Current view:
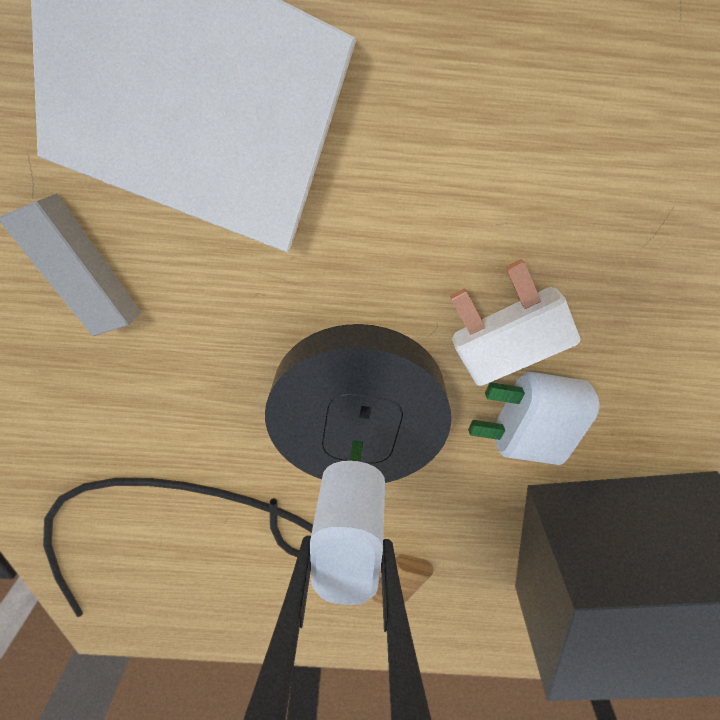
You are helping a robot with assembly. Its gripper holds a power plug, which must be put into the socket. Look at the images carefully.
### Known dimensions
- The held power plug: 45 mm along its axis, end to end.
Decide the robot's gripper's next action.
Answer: Tilt the power plug's rear end 3.1° to the right, pivoting on its tip. Turn it 6.6° clockwise, as seen from its rear end. Shift the power plug 1.6 mm to the right. Then slide it straight in.
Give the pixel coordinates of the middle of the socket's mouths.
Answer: (361, 430)
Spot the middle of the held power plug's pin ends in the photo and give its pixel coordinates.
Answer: (356, 465)
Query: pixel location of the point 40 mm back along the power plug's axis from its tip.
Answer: (345, 560)
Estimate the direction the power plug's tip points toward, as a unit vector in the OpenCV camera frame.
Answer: [0.08, -0.56, 0.83]
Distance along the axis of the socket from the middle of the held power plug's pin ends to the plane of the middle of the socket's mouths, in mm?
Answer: 18.9 mm
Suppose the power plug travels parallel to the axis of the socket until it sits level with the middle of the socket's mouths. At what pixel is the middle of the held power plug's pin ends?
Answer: (357, 431)
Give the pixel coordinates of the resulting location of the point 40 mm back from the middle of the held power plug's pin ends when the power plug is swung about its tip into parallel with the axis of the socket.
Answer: (352, 561)
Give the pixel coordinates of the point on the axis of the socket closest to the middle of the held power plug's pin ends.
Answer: (360, 464)
